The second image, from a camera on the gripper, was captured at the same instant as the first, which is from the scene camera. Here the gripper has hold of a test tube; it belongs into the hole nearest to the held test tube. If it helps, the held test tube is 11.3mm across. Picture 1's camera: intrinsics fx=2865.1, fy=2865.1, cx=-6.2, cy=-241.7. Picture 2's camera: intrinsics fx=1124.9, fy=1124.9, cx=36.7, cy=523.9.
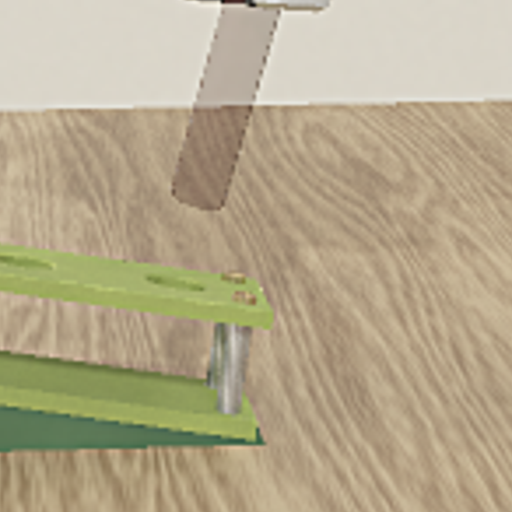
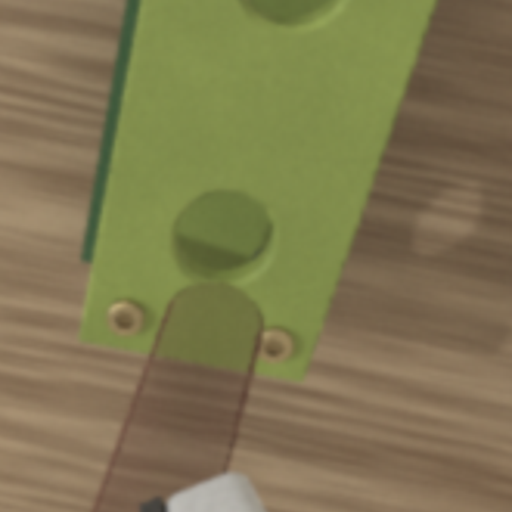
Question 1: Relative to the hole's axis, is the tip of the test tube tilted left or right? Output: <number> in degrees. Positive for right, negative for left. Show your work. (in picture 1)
Tip at (196, 200)
30 mm back along its center line: (236, 62)
If it were straight, that would be at (217, 54)
The difference has a component of 19.2 px right
At about 4.99 px/mm, that's 19.2 / 4.99 = 3.8 mm
Its back end leans asin(3.8 / 30) = 7° that way, so its tip points left
Final answer: -7

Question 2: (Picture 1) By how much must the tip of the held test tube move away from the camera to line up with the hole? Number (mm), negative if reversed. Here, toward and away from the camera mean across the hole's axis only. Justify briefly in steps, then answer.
Picture 1: tip at (196, 200), hole at (176, 282)
Picture 2: tip at (215, 320), hole at (224, 240)
Let g be the gap along the axis, d the offset away from picture 1's camera, and s the offset to the right in picture 1
s ≈ 1.4 mm
In picture 1 it looks 16.7 mm out along the axis: 0.98 g + 0.19 d = 16.7
In picture 2 it looks -1.0 mm across the axis (right is positive): 0.93 d - 0.35 s = -1.0
Solving: g = 17.1 mm, d = -0.5 mm
Final answer: 0.5

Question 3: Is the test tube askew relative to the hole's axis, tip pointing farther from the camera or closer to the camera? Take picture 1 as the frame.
Farther

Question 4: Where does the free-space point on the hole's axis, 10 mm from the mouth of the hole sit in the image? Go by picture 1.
(183, 233)

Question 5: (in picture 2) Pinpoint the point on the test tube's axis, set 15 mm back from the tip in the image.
(189, 403)

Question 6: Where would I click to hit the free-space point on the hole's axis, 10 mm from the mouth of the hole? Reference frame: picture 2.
(224, 280)

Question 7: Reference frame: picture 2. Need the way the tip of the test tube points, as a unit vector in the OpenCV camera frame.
[0.29, -0.69, 0.66]

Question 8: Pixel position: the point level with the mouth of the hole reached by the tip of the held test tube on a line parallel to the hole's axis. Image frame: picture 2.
(215, 249)

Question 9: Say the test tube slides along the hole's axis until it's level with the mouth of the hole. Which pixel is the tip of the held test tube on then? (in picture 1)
(183, 283)
